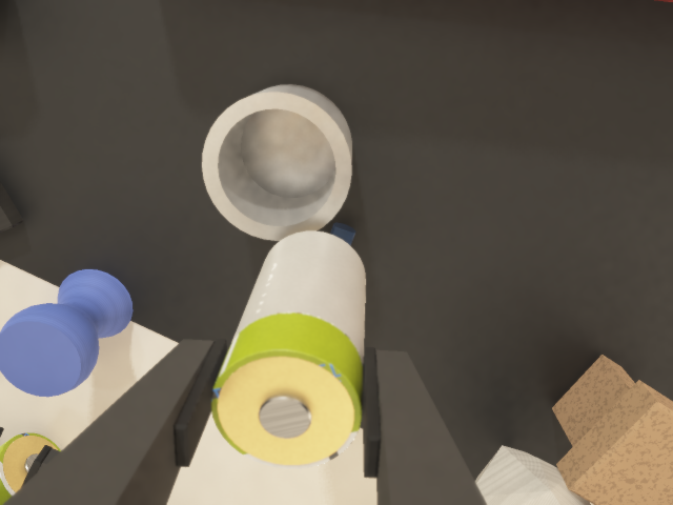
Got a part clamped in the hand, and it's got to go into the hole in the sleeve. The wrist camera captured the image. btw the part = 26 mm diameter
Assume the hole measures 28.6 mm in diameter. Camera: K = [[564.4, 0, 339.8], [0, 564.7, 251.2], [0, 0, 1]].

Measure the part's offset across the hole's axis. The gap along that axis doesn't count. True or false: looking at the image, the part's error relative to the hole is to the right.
True
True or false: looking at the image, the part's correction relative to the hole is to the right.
False
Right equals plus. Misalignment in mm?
17 mm
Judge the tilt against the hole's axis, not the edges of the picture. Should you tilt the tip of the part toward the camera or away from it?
away
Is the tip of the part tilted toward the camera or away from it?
toward
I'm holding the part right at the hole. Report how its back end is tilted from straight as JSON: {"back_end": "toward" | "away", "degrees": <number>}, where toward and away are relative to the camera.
{"back_end": "away", "degrees": 6}
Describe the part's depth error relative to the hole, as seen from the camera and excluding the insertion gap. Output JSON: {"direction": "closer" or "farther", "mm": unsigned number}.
{"direction": "farther", "mm": 22}
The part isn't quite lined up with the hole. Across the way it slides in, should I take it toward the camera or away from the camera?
toward
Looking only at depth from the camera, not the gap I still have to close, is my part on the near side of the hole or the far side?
It's on the far side.
